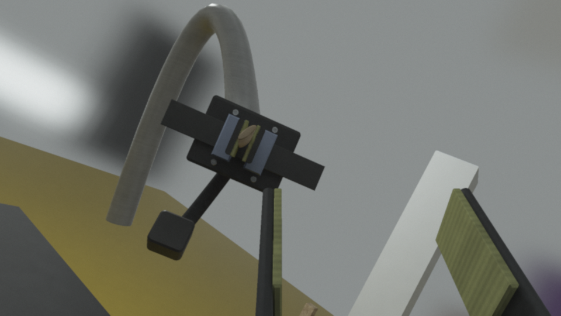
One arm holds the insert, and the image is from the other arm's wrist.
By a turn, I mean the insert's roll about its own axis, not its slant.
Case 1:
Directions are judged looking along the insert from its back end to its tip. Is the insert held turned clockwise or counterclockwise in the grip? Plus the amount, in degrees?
counterclockwise, 29 degrees

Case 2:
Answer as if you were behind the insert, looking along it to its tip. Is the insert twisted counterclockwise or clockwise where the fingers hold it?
counterclockwise

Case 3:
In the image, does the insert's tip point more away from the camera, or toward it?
toward
